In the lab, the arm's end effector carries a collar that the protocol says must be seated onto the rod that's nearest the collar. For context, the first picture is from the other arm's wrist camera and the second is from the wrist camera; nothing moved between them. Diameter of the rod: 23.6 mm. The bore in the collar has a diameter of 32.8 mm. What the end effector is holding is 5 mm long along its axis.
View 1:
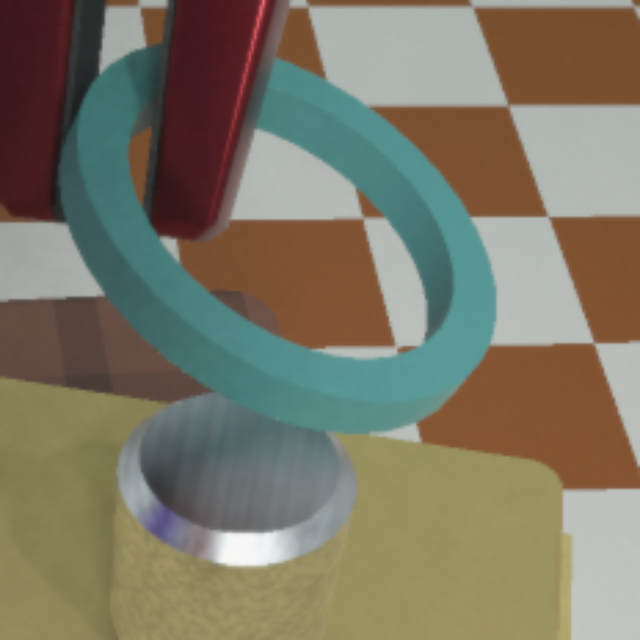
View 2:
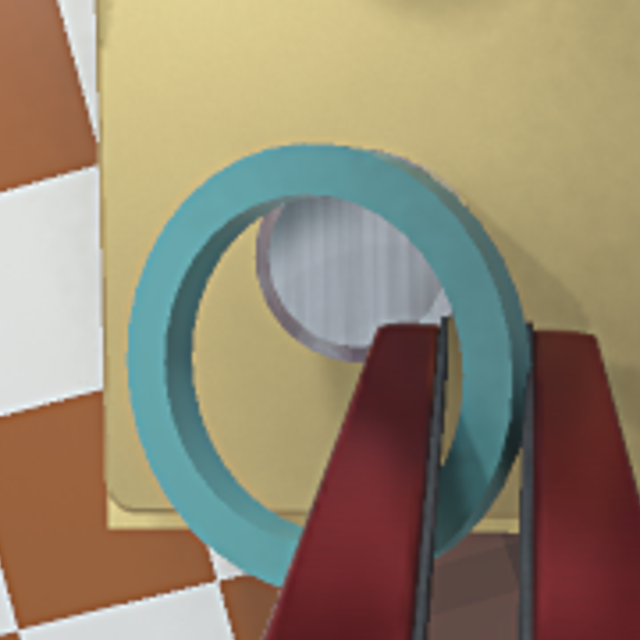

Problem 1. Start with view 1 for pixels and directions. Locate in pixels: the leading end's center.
[273, 251]
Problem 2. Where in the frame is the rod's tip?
[239, 460]
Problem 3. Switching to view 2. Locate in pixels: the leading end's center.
[330, 365]
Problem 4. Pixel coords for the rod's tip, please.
[357, 256]
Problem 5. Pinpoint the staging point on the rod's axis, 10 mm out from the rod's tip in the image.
[341, 259]
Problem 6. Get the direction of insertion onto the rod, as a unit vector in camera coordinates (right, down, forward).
[0.10, -0.05, 0.99]
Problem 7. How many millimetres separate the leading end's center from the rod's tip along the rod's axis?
16.7 mm
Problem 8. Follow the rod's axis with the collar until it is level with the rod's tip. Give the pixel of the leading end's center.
[357, 348]
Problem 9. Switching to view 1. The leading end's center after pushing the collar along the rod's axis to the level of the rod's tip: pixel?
[253, 391]
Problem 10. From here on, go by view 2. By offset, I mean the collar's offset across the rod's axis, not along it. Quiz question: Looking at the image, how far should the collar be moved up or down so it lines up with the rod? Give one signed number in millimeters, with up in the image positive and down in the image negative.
+10.0 mm
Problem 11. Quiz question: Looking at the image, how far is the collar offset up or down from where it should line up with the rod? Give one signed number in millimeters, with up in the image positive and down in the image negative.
-10.0 mm
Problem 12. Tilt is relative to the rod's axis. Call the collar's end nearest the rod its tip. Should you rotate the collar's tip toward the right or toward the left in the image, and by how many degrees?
Toward the left, 21°
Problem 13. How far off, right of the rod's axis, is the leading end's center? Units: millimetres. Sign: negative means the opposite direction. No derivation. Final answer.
0.1
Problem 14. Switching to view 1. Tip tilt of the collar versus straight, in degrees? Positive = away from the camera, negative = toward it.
+2°
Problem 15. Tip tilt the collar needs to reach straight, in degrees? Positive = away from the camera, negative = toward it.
-2°
